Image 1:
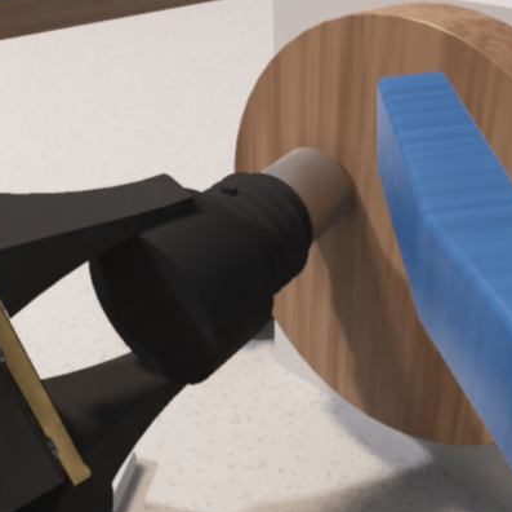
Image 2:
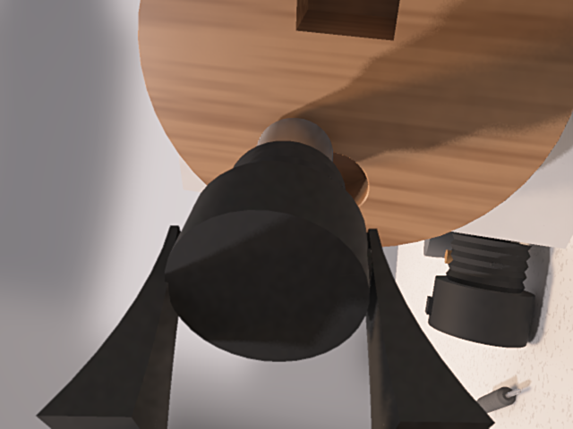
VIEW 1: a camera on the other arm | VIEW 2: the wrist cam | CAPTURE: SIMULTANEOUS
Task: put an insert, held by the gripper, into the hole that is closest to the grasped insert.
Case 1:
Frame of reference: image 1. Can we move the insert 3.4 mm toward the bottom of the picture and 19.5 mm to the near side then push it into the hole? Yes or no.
No. That move goes the wrong way. Swing the insert's rear end 10° toward the top of the picture and 3° to the far side, pivoting on its tip. Shift the insert 3.4 mm toward the bottom of the picture and 19.5 mm to the far side. Then push it straight in.
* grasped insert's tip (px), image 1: (317, 185)
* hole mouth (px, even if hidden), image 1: (291, 206)
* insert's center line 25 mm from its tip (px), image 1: (271, 219)
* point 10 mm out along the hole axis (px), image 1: (271, 215)
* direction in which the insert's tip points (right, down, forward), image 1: [0.60, -0.50, 0.62]
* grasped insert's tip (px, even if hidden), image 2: (295, 152)
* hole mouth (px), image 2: (330, 184)
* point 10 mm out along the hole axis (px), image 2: (326, 200)
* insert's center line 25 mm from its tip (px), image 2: (288, 185)
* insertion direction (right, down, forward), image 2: [0.22, -0.63, 0.75]
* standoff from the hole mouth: 2.8 mm
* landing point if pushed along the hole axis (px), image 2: (296, 148)
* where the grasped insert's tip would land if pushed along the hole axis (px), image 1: (322, 182)

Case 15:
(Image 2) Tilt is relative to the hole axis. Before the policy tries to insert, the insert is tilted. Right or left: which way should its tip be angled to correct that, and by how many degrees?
Right, 5 degrees

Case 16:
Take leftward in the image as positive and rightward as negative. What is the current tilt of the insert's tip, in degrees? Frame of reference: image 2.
5°

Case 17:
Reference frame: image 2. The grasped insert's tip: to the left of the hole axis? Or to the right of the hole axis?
left
